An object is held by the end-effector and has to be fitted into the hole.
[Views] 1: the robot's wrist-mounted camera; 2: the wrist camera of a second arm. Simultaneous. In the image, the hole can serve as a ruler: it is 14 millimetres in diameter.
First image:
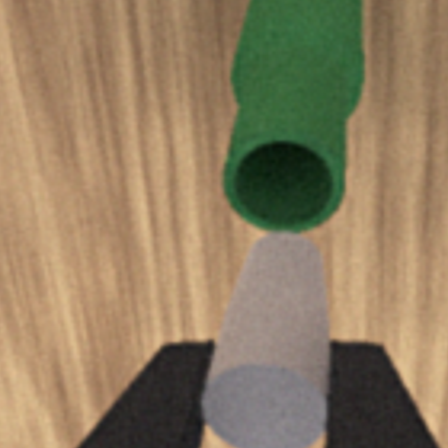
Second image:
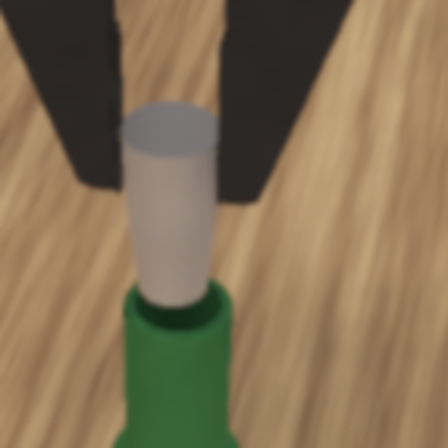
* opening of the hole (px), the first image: (283, 184)
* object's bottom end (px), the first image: (285, 263)
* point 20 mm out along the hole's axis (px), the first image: (272, 271)
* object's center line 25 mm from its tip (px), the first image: (266, 397)
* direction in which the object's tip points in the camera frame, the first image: [0.11, -0.50, 0.86]
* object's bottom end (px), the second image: (172, 284)
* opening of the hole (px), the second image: (178, 302)
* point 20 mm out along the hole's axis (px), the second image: (179, 197)
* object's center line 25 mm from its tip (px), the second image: (171, 142)
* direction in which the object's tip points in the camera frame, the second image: [-0.03, 0.68, 0.74]
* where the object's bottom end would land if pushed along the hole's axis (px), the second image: (172, 331)
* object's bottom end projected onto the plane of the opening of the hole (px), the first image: (289, 225)
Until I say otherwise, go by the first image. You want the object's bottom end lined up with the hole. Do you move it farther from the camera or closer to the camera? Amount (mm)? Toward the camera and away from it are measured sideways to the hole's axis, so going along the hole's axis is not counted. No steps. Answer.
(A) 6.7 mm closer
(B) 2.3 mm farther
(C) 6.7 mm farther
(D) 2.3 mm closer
A
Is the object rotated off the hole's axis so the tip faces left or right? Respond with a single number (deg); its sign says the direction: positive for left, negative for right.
-1
